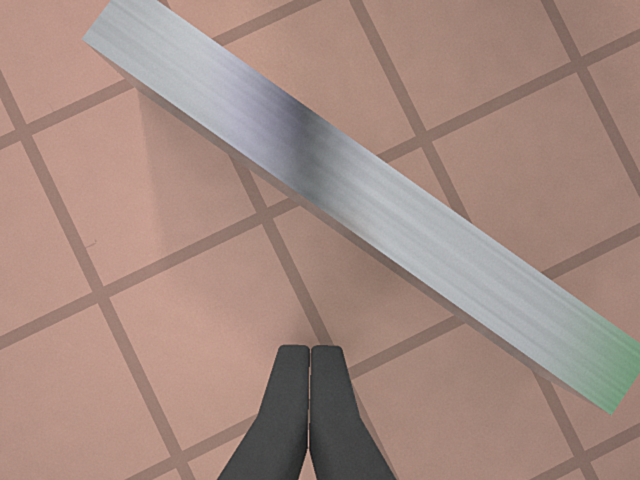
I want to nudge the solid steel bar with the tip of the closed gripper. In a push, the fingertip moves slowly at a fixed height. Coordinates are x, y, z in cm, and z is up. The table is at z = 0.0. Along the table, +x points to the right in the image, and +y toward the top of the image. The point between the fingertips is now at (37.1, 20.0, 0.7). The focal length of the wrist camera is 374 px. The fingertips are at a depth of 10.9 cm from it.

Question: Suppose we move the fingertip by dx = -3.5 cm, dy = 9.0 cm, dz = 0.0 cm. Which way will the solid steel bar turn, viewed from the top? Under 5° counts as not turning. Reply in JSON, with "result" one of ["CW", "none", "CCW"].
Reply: {"result": "CW"}
